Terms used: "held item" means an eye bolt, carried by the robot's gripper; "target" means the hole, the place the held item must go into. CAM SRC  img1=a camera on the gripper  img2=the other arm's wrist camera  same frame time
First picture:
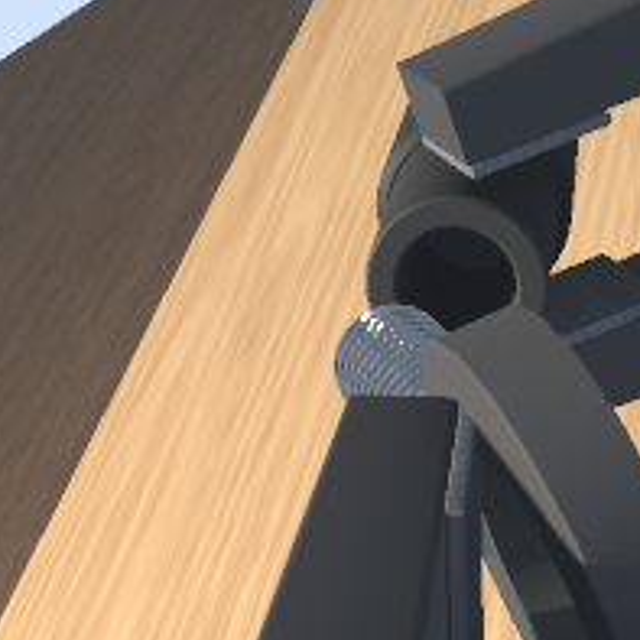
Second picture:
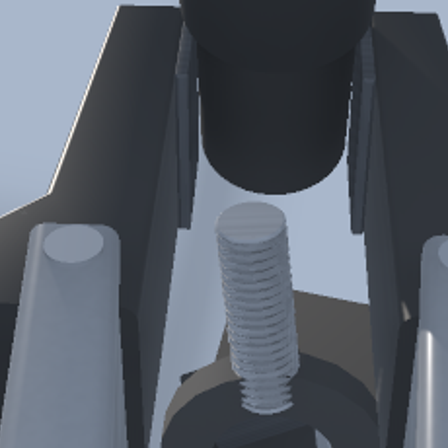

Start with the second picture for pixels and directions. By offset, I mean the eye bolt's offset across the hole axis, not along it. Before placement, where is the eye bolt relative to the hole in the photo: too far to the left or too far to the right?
It's too far to the left.
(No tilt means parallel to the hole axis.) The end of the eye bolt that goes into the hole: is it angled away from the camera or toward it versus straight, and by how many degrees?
Away from the camera, 22°
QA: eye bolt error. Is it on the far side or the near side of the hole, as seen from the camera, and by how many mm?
Far side, 3.2 mm
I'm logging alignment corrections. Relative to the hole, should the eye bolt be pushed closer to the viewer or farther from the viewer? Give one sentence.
It should be pushed closer to the viewer.
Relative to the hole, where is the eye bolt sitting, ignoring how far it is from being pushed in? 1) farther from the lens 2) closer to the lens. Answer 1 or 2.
1
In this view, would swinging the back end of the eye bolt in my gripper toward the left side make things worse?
No
